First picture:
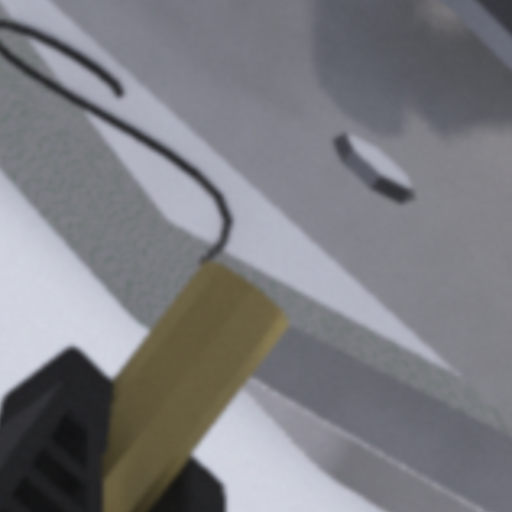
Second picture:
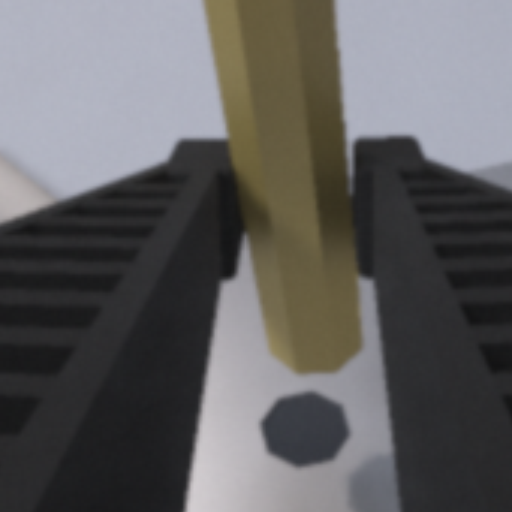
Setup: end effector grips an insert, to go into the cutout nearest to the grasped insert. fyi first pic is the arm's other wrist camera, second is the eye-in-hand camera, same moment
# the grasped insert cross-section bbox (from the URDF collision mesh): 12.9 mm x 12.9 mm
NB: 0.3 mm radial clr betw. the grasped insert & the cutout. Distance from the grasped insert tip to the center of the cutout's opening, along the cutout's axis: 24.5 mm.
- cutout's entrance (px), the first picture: [373, 169]
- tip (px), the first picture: [247, 292]
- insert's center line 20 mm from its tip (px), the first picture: [153, 414]
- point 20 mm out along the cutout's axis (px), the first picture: [283, 279]
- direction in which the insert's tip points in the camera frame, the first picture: [0.60, -0.75, 0.28]
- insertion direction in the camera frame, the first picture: [0.64, -0.72, 0.28]
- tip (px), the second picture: [316, 335]
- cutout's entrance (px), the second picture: [305, 428]
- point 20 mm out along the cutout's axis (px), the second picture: [299, 358]
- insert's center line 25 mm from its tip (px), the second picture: [300, 219]
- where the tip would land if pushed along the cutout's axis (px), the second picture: [321, 424]
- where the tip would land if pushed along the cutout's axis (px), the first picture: [359, 156]
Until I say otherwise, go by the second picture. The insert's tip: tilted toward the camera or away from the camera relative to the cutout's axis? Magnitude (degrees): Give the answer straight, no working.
0°
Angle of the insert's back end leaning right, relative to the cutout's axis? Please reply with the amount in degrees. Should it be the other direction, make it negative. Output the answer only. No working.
-3
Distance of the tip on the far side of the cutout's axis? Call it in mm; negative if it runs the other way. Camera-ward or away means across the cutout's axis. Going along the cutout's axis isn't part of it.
1
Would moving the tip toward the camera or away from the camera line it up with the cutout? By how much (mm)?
toward, 1 mm
